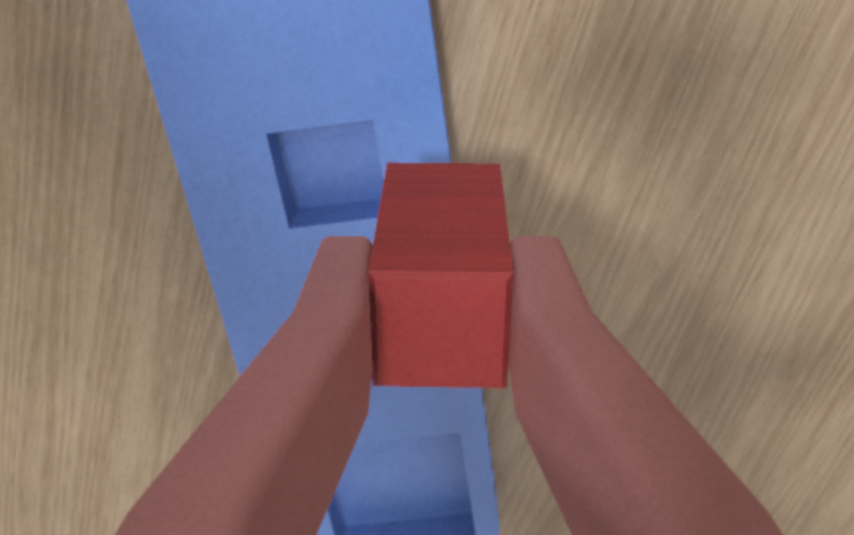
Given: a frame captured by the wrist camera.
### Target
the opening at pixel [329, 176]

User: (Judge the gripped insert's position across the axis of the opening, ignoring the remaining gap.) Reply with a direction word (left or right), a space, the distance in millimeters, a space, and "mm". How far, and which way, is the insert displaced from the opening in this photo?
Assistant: right 26.9 mm
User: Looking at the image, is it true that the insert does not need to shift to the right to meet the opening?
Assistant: Yes
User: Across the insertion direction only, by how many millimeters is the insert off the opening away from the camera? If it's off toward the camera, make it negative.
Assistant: -10.5 mm
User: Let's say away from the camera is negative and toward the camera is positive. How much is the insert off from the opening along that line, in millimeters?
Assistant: +10.5 mm
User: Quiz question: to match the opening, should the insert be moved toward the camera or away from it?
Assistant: Away from it
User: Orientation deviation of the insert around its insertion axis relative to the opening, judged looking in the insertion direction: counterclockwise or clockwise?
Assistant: clockwise
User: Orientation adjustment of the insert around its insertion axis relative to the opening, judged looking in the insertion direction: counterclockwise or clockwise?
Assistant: counterclockwise
